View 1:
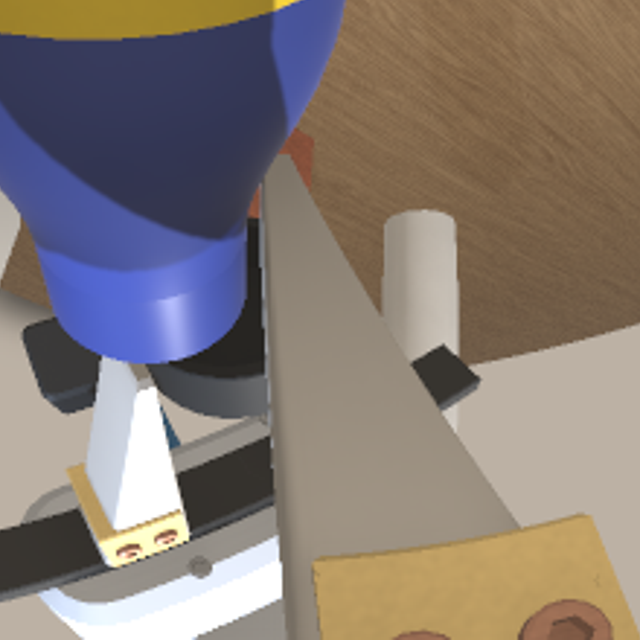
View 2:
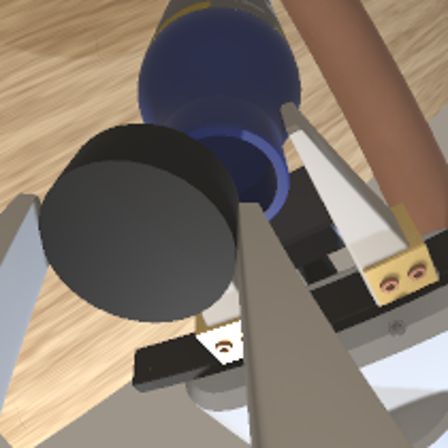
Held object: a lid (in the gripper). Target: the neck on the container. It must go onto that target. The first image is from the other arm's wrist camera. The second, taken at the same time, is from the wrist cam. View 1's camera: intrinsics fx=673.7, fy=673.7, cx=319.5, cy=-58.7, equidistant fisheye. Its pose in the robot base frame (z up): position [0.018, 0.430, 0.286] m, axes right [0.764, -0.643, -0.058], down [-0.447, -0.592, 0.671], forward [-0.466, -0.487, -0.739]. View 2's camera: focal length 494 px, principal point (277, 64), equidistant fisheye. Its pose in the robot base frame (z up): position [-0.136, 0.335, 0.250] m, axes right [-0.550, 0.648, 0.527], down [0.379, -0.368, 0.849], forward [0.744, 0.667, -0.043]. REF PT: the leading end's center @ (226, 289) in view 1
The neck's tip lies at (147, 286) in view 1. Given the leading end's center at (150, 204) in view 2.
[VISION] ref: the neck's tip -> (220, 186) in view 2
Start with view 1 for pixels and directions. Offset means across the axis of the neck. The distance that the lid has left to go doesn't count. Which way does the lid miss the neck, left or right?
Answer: right
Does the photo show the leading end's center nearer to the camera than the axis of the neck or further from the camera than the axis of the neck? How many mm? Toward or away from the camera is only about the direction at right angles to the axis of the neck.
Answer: Further, 5 mm
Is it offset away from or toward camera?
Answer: Away
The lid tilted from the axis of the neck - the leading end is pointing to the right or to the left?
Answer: Left
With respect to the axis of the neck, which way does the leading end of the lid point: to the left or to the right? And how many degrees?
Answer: Left, 4°
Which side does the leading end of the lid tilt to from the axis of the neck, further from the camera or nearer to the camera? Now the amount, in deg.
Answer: Nearer, 5°
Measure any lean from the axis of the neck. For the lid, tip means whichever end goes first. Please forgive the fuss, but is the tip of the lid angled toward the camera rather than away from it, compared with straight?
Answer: Yes
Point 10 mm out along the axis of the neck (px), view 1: (154, 330)
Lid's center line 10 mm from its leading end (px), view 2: (138, 238)
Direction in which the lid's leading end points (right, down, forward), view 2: [-0.02, -0.28, 0.96]
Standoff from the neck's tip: 8 mm
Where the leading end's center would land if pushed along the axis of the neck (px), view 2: (155, 180)
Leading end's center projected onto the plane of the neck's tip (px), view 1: (225, 255)
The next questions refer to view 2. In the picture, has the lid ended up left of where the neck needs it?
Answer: Yes
